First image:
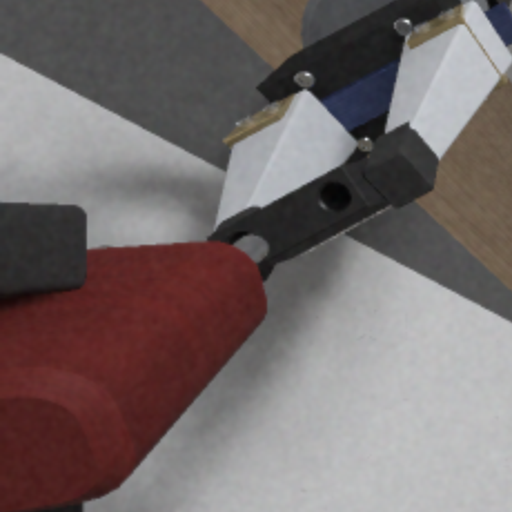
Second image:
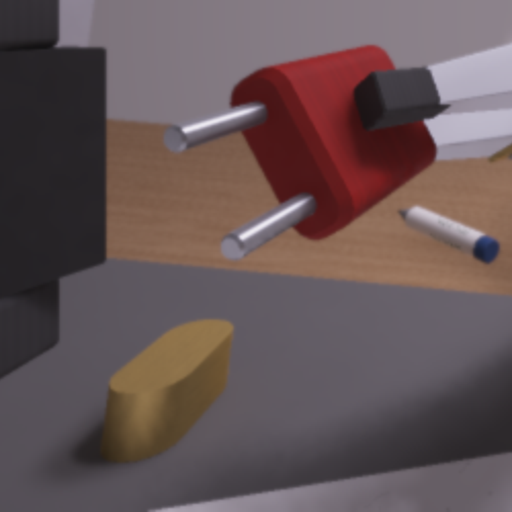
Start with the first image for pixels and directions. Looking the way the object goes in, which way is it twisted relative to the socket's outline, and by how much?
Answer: Clockwise, 28°
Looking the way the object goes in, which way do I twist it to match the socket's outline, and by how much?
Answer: Counterclockwise, 28°
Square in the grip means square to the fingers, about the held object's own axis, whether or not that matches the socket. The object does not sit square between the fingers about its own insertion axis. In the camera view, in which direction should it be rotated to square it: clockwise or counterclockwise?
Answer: Clockwise
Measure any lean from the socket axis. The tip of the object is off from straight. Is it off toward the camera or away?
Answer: away
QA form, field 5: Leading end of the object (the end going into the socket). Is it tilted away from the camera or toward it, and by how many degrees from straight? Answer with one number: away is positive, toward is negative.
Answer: 8°
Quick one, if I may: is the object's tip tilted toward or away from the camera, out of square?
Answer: Away
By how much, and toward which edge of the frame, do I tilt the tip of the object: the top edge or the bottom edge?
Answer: 12° toward the bottom edge
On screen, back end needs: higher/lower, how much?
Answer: Higher, 12°
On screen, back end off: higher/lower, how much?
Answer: Lower, 12°
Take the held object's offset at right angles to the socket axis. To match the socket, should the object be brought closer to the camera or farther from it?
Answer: Closer
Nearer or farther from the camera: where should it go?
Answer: nearer
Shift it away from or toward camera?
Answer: Toward
